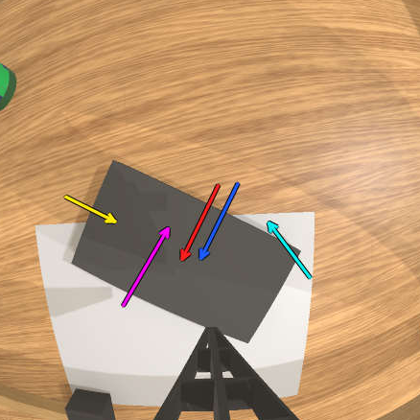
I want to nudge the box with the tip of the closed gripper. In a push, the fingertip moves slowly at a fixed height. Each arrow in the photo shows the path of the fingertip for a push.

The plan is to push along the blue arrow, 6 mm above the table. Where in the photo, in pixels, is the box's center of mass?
[184, 255]

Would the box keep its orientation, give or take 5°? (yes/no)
no
